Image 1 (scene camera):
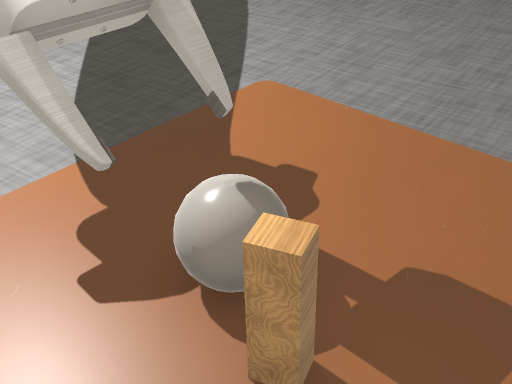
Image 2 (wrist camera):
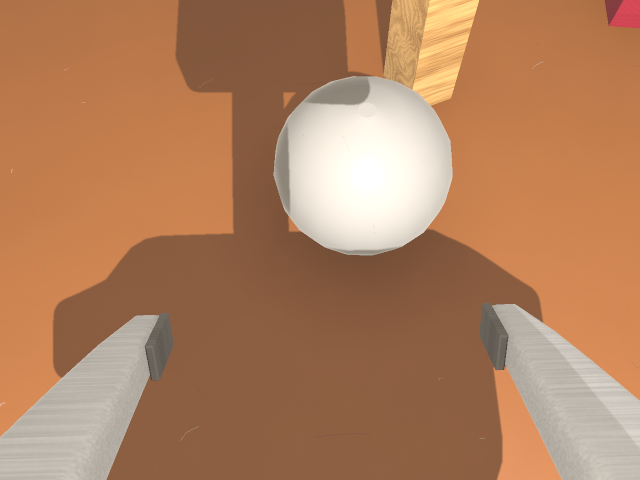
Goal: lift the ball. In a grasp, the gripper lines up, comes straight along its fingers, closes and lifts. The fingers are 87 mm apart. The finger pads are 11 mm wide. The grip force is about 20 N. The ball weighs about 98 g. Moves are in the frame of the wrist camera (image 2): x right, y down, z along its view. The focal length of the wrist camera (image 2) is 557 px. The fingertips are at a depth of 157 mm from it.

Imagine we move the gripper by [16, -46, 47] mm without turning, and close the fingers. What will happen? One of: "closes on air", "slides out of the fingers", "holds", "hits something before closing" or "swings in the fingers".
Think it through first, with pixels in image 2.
Open fingertips: [248, 182] and [486, 175]
Their height above the table: 42 mm
Way in: clear.
The fingers overlap it by 21 mm from their tips.
Width at the pads: 61 mm
Once gripped, the pads press on it about 25° from head-on.
Weight: about 98 g
Center of mass: [362, 167]
The pads can hold that.
Answer: holds

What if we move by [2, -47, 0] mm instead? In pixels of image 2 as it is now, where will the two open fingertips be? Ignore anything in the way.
[177, 161] and [486, 151]

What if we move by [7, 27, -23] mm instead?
[173, 456] and [535, 446]

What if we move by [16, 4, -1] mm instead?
[227, 344] and [537, 334]

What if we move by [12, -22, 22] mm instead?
[225, 249] and [496, 241]

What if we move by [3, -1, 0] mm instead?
[182, 324] and [490, 315]

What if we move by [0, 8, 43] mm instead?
[203, 332] and [445, 325]

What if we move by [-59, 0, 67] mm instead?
[68, 302] and [284, 295]

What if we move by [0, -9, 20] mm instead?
[188, 288] and [462, 280]
